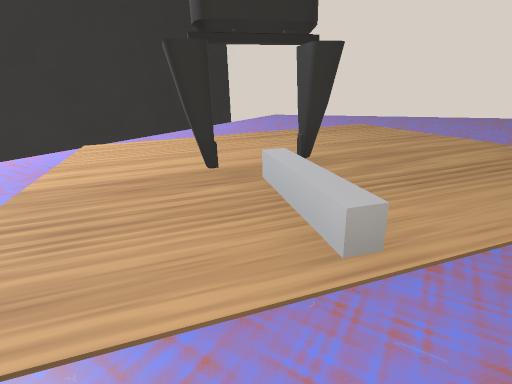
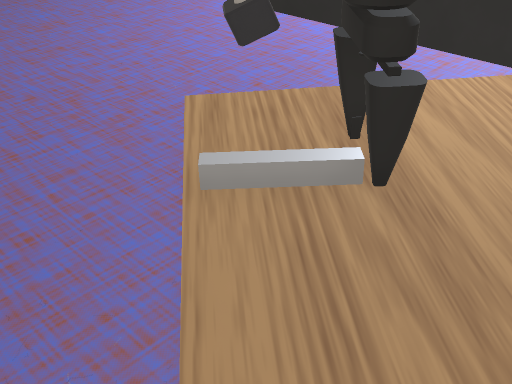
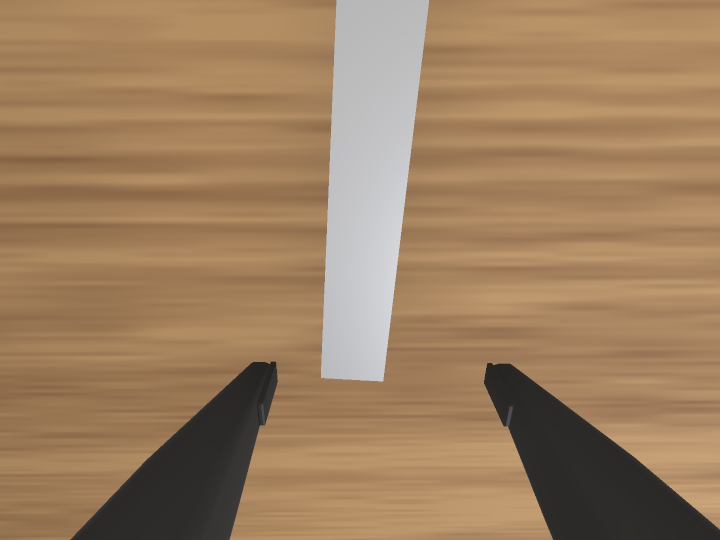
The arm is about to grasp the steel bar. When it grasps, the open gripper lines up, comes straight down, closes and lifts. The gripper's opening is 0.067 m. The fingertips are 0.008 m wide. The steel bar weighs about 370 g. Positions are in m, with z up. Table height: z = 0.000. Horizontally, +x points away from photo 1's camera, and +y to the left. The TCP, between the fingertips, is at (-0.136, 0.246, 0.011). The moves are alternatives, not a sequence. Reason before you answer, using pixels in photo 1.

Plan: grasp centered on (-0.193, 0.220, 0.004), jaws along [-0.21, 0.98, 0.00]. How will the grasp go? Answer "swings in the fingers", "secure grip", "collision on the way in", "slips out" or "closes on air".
Open fingertips: (251, 200) and (356, 188)
Their height above the table: 0.004 m
Way in: clear.
The fingers overlap it by 0.018 m from their tips.
Width at the pads: 0.017 m
Once gripped, the pads press on it head-on.
Weight: about 370 g
Center of mass: (304, 185), 0.003 m horizontally from the middle of where it's gripped
The pads can hold that.
Answer: secure grip

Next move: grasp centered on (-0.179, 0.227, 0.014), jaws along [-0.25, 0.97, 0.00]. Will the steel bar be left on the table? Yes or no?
Open fingertips: (238, 177) and (337, 167)
Their height above the table: 0.014 m
Way in: clear.
The fingers overlap it by 0.008 m from their tips.
Width at the pads: 0.017 m
Once gripped, the pads press on it head-on.
Weight: about 370 g
Center of mass: (304, 185), 0.019 m horizontally from the middle of where it's gripped
The pads can hold that.
Answer: No

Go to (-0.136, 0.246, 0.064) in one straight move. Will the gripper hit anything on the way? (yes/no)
Path of the gripper's tip: (260, 162) to (257, 89)
Height above the table: 0.011 m to 0.064 m
Nothing is in the way.
Answer: no

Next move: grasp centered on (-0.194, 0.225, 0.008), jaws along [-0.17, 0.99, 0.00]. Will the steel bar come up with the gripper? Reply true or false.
Open fingertips: (240, 193) and (349, 183)
Their height above the table: 0.008 m
Way in: clear.
The fingers overlap it by 0.013 m from their tips.
Width at the pads: 0.018 m
Once gripped, the pads press on it head-on.
Weight: about 370 g
Center of mass: (304, 185), 0.003 m horizontally from the middle of where it's gripped
The pads can hold that.
Answer: true

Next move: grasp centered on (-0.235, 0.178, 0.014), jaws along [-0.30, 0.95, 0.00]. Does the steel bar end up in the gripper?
Open fingertips: (350, 213) and (469, 192)
Their height above the table: 0.014 m
Way in: a finger hits the steel bar at (353, 200).
Answer: No.
